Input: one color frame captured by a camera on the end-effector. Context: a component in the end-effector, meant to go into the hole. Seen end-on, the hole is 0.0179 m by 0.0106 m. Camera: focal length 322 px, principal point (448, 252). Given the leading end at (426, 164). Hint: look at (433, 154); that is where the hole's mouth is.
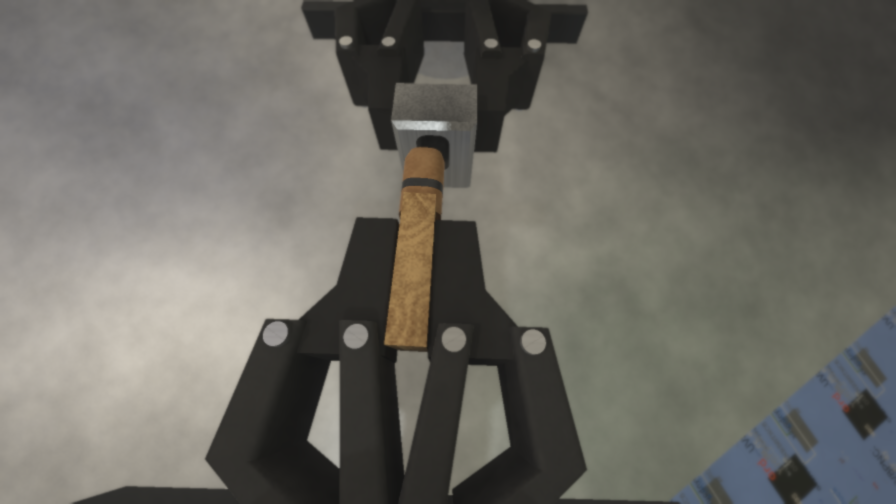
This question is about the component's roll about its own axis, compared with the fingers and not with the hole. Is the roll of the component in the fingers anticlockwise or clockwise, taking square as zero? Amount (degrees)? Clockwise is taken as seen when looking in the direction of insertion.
clockwise, 1°
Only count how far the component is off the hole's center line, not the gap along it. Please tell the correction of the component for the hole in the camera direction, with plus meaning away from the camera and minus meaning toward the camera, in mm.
+13.0 mm
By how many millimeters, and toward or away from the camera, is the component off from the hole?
13.0 mm toward the camera.
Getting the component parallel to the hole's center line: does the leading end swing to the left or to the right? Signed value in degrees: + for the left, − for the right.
1
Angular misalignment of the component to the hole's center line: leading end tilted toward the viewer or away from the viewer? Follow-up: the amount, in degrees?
toward, 2°
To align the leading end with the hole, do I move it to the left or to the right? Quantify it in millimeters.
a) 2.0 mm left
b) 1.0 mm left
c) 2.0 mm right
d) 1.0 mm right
c
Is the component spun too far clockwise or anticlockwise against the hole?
clockwise
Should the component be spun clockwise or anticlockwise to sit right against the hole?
anticlockwise
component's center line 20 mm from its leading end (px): (420, 229)
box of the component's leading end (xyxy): [409, 147, 441, 179]
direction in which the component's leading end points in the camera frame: [0.05, -0.94, 0.34]
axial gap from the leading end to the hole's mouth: 14.2 mm
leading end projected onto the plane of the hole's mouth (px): (428, 125)
